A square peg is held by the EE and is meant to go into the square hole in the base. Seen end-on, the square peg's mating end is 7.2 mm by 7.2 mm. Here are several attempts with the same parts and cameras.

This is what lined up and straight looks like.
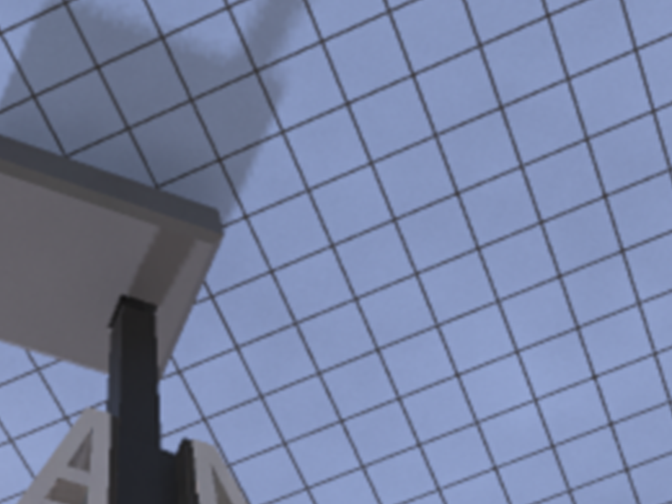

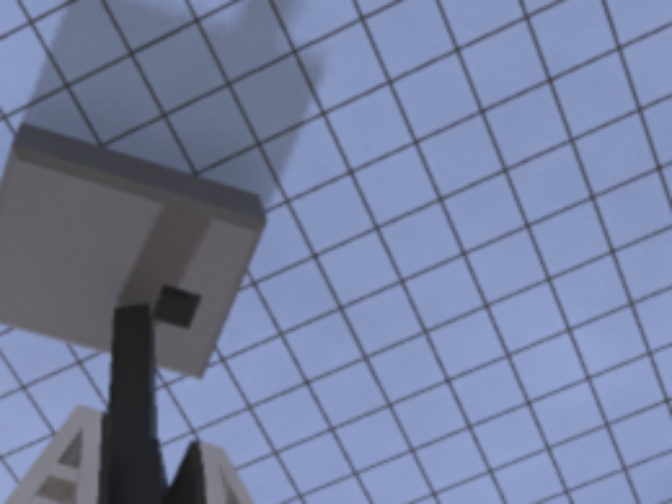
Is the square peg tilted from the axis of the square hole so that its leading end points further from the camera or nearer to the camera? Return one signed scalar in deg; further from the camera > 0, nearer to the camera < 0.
0
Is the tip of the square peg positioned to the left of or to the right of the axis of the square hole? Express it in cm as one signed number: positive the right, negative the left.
-0.9
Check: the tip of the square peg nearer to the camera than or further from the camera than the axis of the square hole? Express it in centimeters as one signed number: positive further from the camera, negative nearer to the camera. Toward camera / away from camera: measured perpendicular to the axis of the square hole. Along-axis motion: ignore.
0.2
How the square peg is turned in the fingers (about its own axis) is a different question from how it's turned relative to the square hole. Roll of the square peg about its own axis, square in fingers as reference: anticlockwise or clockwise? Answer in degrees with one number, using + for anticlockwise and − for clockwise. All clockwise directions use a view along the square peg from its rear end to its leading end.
30
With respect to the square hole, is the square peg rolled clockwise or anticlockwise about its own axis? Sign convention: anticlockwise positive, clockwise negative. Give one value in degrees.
28
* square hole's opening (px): (176, 307)
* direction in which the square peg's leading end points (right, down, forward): [-0.02, -0.33, 0.94]
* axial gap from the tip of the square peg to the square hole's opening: 0.0 cm

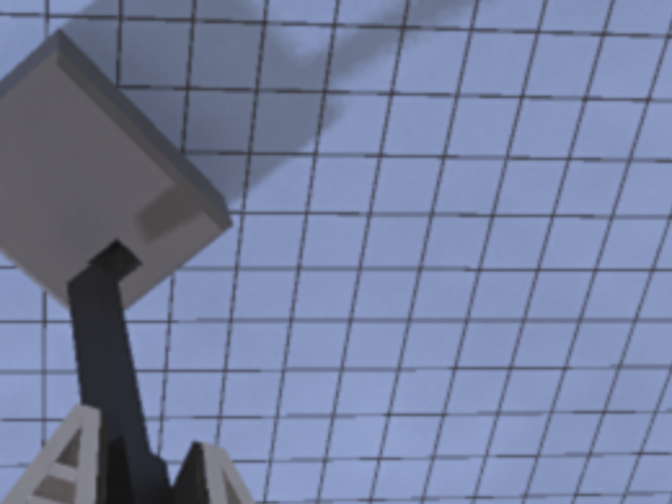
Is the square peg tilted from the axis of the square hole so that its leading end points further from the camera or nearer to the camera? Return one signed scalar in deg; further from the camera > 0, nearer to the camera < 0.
-8
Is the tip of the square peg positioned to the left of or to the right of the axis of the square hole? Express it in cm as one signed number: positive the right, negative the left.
-0.5
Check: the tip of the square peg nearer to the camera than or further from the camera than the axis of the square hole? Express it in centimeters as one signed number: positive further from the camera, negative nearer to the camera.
-0.1
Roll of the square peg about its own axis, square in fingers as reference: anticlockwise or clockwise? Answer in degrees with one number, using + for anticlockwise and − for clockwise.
-29
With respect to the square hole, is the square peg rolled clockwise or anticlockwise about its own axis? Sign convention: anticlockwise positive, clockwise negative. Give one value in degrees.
0
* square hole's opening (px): (115, 262)
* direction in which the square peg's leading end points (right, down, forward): [-0.17, -0.52, 0.84]
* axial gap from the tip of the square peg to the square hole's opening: 0.7 cm

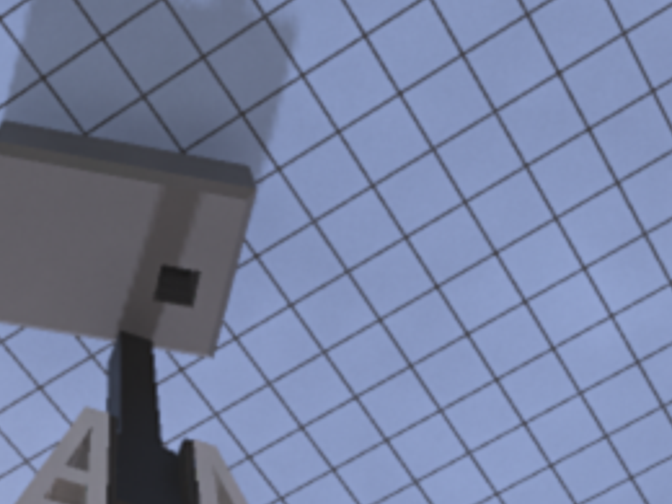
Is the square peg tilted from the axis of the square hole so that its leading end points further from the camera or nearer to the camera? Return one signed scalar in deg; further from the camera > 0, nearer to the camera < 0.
8
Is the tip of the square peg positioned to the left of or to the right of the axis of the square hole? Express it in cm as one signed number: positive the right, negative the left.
-1.0
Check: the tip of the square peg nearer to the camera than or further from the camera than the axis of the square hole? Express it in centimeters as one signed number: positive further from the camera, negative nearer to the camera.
1.4
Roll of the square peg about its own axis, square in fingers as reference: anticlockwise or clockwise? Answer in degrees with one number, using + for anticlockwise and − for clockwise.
0
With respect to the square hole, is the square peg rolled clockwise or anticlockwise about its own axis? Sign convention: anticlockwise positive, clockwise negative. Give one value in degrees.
-9
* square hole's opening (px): (177, 286)
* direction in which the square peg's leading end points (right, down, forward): [-0.04, -0.18, 0.98]
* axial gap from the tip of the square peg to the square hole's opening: 0.1 cm

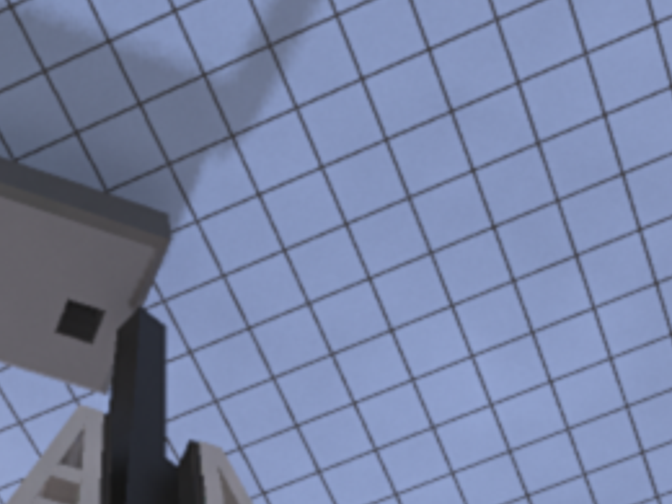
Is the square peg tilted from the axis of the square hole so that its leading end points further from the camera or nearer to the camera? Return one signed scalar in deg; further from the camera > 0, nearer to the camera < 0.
1
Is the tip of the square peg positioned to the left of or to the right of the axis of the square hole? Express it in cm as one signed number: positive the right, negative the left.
1.3
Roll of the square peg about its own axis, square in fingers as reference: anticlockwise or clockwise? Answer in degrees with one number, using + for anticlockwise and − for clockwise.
-21
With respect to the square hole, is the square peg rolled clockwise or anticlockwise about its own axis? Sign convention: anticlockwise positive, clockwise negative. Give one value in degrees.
-21
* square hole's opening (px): (80, 321)
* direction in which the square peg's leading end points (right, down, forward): [0.01, -0.30, 0.95]
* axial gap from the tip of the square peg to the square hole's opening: 0.2 cm

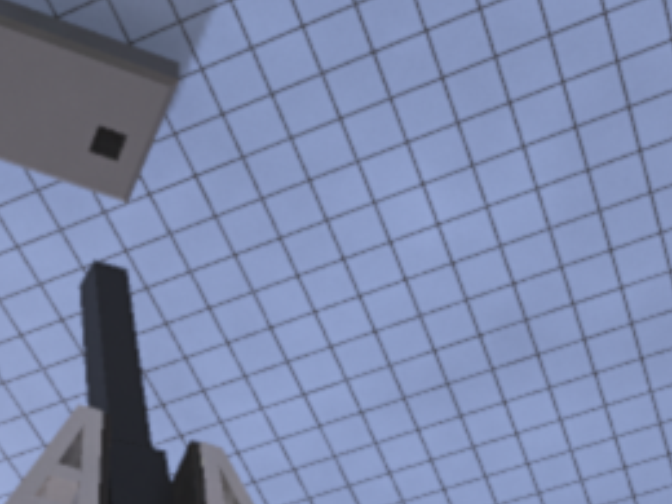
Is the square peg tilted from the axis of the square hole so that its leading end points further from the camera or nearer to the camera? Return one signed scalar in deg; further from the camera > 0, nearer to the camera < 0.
-7
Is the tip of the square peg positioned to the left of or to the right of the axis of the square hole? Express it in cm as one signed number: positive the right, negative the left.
0.3
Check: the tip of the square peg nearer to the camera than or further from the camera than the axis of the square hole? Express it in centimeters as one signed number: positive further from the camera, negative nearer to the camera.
-0.1
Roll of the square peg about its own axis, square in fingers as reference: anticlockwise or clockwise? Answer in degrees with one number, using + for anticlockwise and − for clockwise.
-5
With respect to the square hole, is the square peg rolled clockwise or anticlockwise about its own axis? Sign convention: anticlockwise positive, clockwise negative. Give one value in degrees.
-4
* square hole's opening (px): (108, 143)
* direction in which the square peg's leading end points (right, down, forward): [-0.12, -0.54, 0.83]
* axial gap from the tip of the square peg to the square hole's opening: 6.2 cm
